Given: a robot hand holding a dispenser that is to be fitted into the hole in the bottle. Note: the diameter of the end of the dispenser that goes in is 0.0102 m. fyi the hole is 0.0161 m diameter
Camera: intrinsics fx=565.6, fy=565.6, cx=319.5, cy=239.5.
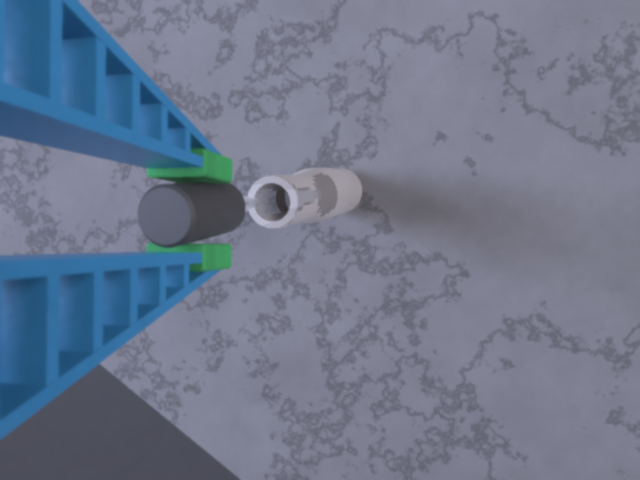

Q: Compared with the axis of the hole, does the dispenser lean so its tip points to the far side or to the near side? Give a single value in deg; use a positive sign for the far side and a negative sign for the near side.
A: 0
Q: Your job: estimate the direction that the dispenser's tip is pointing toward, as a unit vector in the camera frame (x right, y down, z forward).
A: [0.25, -0.12, 0.96]
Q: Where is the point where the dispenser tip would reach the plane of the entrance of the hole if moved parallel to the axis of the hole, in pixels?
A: (273, 199)
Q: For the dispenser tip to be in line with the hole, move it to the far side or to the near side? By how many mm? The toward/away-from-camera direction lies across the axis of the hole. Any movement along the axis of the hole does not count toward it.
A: far side, 0.8 mm
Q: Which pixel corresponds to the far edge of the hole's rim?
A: (254, 205)
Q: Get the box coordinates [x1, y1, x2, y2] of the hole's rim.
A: [253, 183, 290, 221]
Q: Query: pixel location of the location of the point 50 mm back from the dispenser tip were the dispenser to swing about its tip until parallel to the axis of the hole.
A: (198, 211)
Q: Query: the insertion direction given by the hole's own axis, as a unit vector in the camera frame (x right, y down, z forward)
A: [0.25, -0.12, 0.96]
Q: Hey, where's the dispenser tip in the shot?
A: (257, 201)
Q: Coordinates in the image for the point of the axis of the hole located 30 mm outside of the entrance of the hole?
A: (244, 207)
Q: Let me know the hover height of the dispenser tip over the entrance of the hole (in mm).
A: 18.2 mm
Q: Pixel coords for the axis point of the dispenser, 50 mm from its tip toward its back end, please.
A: (198, 211)
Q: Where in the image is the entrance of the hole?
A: (271, 202)
